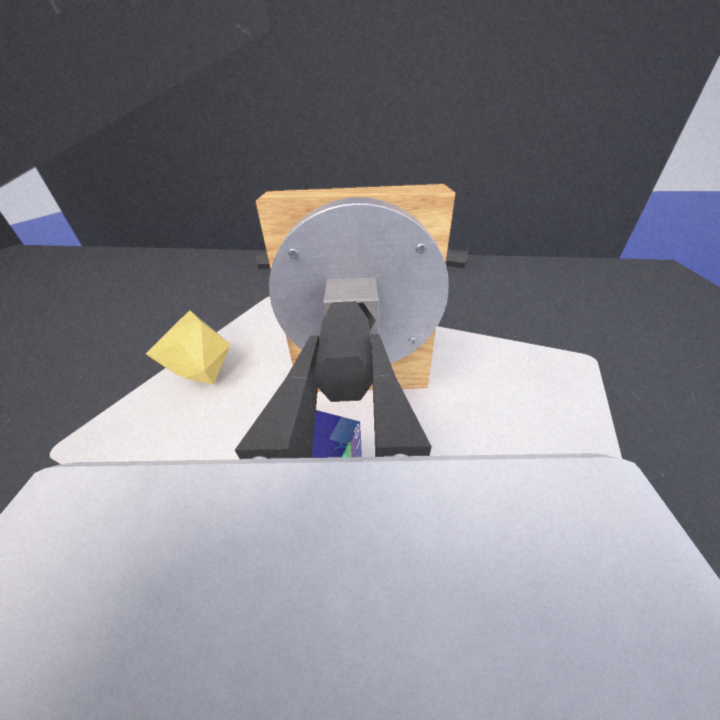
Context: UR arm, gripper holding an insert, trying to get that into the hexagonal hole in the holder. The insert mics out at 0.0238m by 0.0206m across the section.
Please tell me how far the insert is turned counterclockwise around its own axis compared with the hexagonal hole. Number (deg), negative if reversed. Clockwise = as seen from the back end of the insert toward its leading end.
0

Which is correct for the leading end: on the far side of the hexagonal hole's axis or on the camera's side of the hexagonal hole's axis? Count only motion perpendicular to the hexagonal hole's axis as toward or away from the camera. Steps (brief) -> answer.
Leading end at [345, 320], hexagonal hole at [352, 321]
Gap along the axis ≈ 2.9 mm
Pushed straight in, it lands at [345, 317]
Its miss has a component of 3.9 px towards the camera
Scale that way ≈ 1.65 px/mm
Offset = 3.9 / 1.65 = 2.4 mm
Answer: camera's side

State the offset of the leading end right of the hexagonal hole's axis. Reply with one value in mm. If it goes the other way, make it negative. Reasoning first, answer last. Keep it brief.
Leading end at [345, 320], hexagonal hole at [352, 321]
Gap along the axis ≈ 2.9 mm
Pushed straight in, it lands at [345, 317]
Its miss has a component of 7.0 px left
Scale that way ≈ 1.91 px/mm
Offset = 7.0 / 1.91 = 3.7 mm
Answer: -3.7

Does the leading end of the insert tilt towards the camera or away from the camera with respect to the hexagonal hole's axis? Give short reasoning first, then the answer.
If it were straight, the insert would be seen about 31° from end-on
It's seen about 26° from end-on
Its back end leans 31 - 26 = 5° towards the camera, so its leading end points away from the camera
Answer: away
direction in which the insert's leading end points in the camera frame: [-0.03, -0.55, 0.84]
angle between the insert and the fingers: 9 degrees
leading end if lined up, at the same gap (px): [352, 324]
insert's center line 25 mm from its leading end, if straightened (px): [343, 349]
